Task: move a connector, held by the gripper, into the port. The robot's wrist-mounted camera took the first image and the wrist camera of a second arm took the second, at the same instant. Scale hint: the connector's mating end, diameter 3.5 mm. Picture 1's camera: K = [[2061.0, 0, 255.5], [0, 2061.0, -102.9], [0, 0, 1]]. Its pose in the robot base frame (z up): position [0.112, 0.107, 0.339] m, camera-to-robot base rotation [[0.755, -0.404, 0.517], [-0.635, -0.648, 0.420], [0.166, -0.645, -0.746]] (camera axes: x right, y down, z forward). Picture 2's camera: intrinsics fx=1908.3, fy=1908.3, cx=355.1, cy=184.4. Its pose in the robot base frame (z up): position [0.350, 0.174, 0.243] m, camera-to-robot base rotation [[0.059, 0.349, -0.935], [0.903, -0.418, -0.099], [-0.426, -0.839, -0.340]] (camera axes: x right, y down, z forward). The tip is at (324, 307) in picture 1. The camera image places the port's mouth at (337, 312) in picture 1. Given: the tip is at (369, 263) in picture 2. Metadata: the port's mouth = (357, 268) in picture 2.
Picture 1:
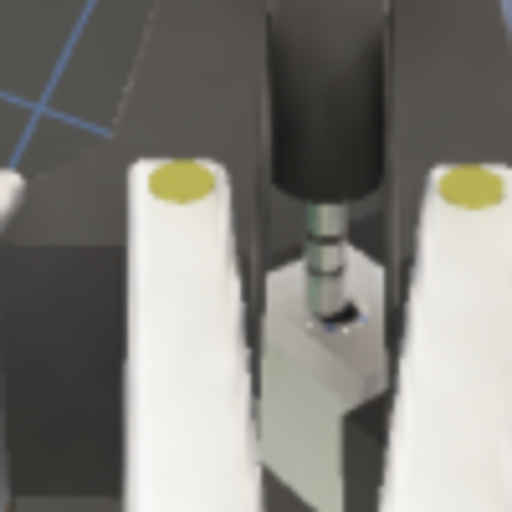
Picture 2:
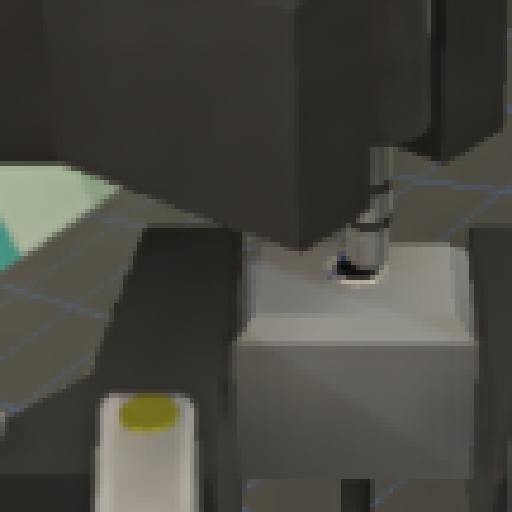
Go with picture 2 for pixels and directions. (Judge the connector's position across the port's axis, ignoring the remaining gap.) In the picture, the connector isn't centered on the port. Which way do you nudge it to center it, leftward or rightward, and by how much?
Leftward, 1.1 mm
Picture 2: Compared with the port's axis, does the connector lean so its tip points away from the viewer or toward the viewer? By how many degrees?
Unclear from this view: somewhere between 25.0° toward and 5.0° away. A closer look or another angle would help.
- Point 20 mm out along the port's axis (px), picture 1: (340, 117)
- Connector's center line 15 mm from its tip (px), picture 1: (326, 163)
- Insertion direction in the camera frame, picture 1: [0.00, 0.91, 0.42]
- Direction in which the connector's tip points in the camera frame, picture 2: [0.00, 0.87, 0.48]
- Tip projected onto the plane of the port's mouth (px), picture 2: (369, 264)
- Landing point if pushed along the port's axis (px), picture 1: (324, 308)
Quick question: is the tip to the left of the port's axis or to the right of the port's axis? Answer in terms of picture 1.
Left
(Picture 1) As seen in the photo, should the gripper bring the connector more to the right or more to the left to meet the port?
It should bring it more to the right.
